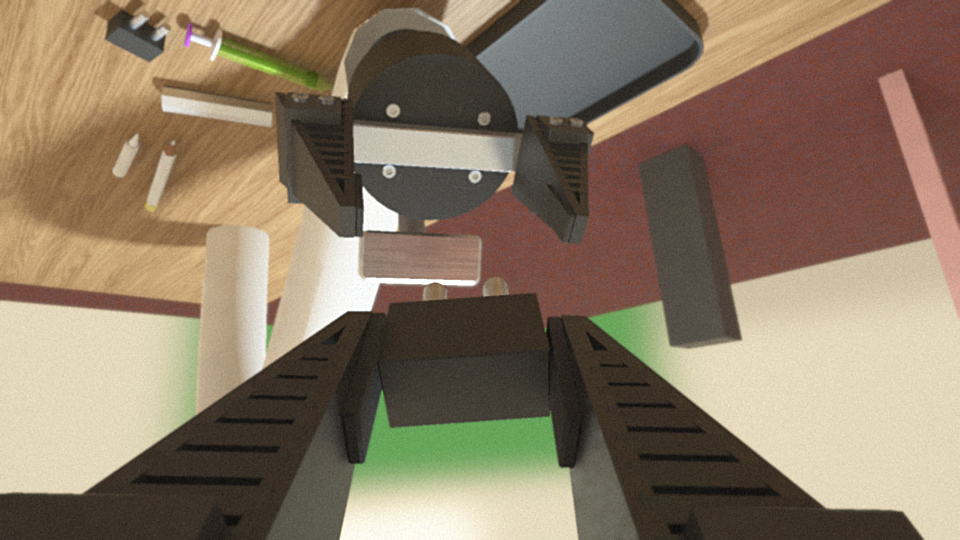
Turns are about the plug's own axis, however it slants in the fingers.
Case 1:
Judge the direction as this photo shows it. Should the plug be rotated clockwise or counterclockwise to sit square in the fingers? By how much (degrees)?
clockwise, 5°
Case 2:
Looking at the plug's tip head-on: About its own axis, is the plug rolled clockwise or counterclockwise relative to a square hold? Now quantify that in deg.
clockwise, 5°
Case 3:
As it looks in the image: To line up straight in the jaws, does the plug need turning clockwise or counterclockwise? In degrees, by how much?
clockwise, 5°
